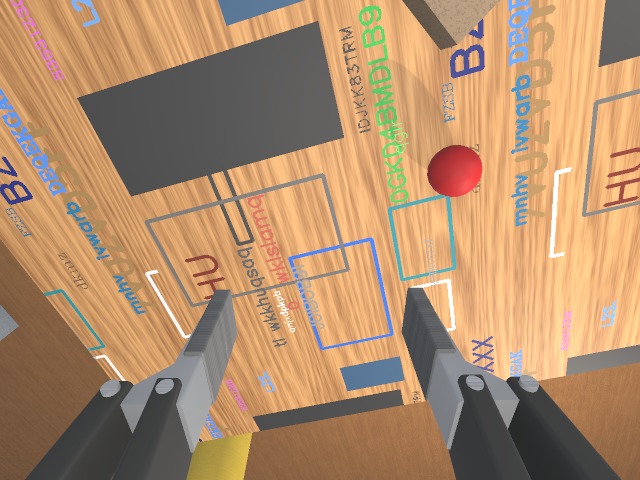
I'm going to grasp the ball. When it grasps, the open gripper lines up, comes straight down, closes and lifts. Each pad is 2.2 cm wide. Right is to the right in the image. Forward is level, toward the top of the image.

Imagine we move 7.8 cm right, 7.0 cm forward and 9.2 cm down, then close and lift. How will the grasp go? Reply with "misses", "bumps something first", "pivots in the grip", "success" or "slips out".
misses

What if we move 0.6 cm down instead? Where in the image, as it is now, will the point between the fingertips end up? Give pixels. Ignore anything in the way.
(319, 303)

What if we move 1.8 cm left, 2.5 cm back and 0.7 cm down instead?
(283, 344)

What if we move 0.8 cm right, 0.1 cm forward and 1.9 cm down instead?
(335, 285)

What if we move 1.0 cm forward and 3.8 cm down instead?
(318, 251)
